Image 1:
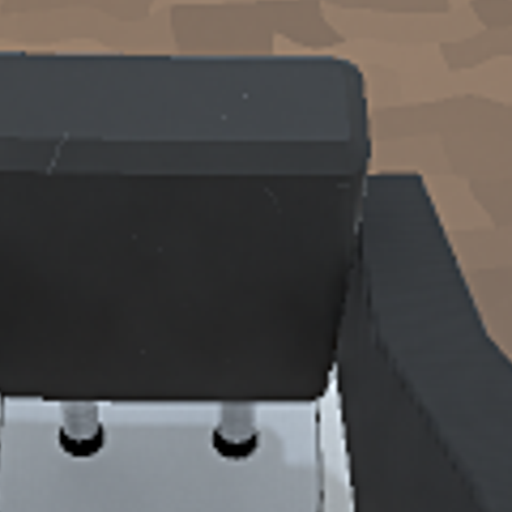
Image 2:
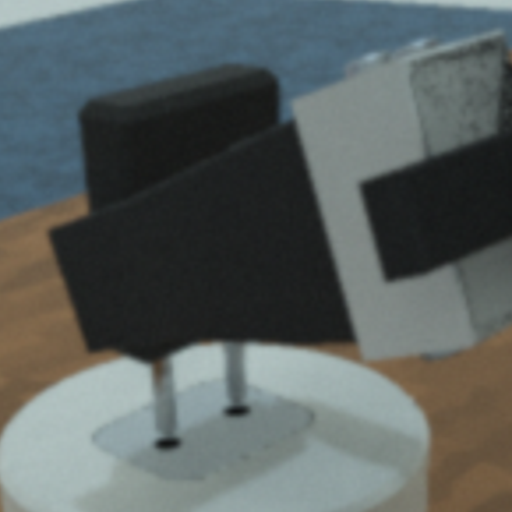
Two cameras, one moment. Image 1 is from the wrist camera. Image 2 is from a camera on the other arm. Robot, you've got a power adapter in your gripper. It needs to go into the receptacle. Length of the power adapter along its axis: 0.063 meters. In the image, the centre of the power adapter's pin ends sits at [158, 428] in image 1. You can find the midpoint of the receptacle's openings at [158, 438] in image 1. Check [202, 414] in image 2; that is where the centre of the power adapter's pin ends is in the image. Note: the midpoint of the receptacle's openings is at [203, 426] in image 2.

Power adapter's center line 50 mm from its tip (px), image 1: [157, 187]
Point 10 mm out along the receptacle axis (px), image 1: [158, 401]
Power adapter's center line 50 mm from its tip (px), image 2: [185, 160]
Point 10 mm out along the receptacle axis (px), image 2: [200, 380]
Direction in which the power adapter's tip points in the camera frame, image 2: [0.07, 0.85, 0.53]
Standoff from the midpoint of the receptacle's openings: 2.7 mm
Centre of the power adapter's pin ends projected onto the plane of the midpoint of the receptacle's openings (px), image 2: [203, 426]
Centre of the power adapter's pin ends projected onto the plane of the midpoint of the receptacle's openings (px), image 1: [158, 438]
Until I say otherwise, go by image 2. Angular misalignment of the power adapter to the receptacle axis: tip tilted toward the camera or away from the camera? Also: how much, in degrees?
0 degrees
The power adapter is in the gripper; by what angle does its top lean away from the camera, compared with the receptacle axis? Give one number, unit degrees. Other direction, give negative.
0
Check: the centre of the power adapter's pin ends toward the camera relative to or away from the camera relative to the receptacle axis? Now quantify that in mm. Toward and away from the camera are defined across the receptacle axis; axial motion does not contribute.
0.0 mm
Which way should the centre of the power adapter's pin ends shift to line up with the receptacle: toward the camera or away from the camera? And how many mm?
0.0 mm
